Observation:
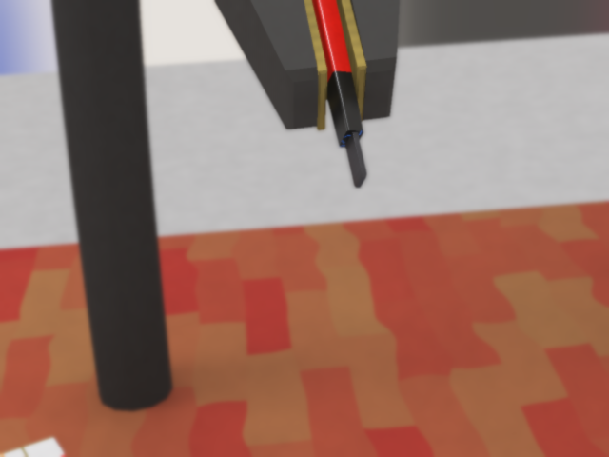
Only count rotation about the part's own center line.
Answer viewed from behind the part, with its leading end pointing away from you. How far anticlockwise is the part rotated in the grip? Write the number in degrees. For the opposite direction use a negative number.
18

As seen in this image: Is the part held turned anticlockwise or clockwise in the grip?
clockwise

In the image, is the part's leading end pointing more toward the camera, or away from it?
toward

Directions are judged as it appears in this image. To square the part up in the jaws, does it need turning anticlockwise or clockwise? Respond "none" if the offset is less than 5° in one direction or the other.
anticlockwise
